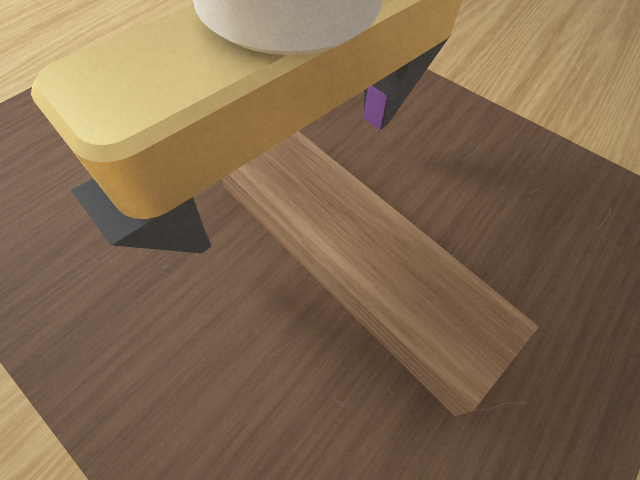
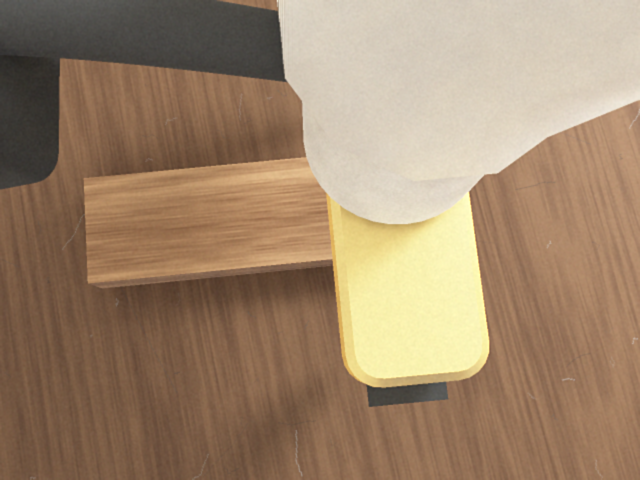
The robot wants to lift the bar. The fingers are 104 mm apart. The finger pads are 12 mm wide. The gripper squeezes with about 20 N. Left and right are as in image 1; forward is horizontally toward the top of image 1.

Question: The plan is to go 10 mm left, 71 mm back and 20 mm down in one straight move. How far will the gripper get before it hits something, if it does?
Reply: About 39 mm
